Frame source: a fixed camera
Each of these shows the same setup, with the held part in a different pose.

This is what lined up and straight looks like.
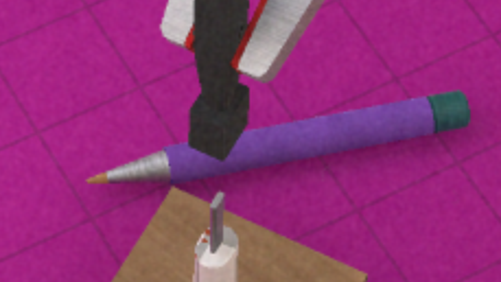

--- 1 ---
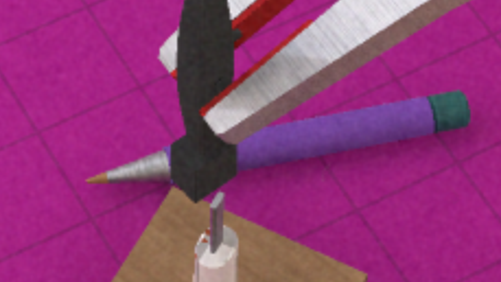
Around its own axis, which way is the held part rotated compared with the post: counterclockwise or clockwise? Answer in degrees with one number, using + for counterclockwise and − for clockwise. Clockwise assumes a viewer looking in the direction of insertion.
-23
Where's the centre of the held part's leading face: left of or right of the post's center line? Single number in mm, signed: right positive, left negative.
-3.3
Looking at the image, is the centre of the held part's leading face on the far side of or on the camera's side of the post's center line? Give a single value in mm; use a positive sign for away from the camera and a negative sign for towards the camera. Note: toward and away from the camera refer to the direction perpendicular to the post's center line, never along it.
-5.8
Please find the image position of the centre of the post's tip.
[217, 200]
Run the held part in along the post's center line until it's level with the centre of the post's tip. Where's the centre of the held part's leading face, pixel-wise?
[203, 219]
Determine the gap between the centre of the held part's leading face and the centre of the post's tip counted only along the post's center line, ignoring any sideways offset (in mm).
19.0 mm

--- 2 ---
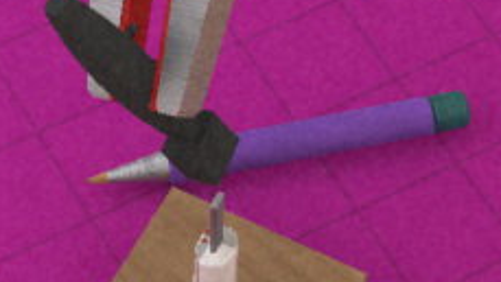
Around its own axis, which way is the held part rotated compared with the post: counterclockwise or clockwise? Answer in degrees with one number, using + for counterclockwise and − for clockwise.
0
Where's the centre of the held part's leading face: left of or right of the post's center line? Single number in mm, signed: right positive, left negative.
-1.0
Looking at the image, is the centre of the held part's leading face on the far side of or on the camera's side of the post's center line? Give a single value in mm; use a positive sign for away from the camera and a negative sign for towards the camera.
-2.1
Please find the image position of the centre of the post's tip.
[217, 200]
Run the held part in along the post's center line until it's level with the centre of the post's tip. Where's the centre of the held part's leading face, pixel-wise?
[213, 207]
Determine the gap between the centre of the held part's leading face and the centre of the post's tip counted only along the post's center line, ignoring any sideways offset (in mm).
21.4 mm

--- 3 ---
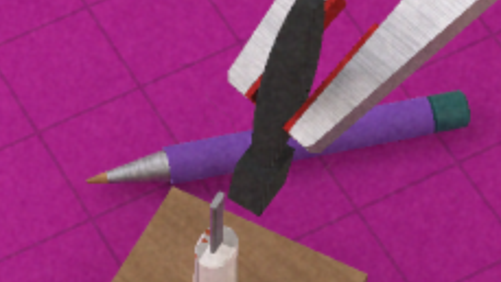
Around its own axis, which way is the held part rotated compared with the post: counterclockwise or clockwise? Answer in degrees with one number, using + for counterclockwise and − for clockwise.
-4
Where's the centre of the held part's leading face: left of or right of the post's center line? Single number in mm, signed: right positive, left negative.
9.5
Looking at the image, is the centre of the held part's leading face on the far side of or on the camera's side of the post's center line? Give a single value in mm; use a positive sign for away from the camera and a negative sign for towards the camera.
2.6
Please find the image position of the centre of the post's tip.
[217, 200]
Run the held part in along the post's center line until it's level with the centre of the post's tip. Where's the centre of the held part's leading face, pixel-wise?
[256, 192]
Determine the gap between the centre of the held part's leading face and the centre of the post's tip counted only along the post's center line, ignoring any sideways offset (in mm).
1.1 mm

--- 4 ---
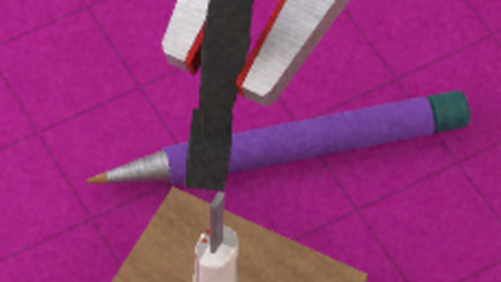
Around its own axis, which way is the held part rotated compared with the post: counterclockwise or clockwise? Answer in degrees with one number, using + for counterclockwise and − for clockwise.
25
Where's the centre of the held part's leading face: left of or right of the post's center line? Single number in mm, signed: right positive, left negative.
-3.0
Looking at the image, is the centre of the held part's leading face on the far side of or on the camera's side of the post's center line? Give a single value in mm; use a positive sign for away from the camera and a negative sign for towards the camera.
0.4
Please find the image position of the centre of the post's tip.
[217, 200]
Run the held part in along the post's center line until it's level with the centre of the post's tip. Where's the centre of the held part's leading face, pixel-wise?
[205, 198]
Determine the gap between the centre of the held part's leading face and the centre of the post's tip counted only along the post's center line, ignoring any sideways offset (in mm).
12.6 mm

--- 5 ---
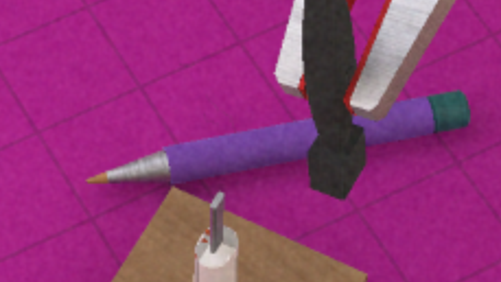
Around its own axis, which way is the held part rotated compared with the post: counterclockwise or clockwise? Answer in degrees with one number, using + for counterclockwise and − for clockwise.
0
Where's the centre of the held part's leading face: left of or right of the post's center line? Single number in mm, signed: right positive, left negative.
29.5
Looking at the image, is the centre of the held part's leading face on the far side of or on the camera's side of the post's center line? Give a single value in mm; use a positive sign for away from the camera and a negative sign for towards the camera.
8.8
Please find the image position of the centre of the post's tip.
[217, 200]
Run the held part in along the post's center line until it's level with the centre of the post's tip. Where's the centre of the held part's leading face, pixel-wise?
[338, 176]
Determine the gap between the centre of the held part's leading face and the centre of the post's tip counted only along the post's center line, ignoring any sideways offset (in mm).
0.6 mm

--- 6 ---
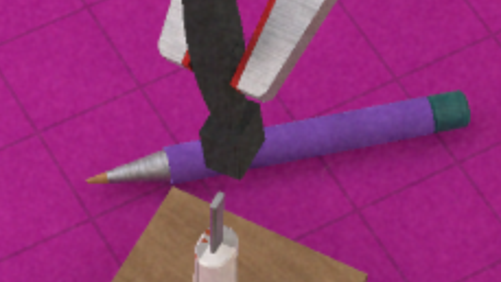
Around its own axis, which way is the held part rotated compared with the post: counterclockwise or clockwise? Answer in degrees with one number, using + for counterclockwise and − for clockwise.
0
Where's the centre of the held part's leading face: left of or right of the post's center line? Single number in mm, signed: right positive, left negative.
4.1
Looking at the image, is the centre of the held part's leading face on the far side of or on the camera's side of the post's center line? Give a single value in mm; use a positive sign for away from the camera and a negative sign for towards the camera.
-6.4
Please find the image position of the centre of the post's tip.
[217, 200]
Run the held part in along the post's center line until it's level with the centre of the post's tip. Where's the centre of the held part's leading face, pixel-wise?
[233, 222]
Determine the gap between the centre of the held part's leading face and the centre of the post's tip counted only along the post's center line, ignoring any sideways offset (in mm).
30.4 mm
